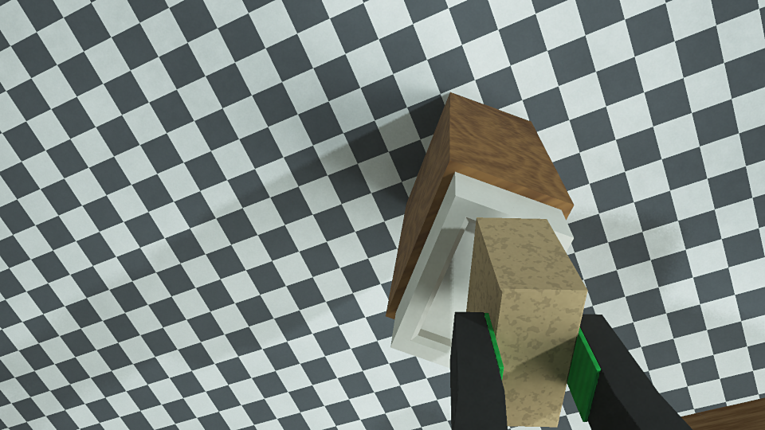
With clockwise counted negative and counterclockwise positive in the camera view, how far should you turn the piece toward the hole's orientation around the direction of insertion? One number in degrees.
-17°
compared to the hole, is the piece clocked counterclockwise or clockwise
counterclockwise
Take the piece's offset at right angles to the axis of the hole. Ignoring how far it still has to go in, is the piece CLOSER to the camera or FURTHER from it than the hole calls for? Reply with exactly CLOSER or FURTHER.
CLOSER
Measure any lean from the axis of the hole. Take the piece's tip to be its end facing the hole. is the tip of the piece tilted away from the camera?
no
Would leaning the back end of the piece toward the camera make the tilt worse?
No
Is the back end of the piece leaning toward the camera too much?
No
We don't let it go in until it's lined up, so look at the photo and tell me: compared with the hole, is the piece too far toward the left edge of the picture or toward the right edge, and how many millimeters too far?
Toward the right edge, 7 mm
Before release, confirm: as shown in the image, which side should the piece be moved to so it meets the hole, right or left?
Left
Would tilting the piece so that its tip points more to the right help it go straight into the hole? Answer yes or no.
yes
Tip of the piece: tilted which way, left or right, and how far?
6° to the left
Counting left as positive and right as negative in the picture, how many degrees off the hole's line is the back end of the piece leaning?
-6°
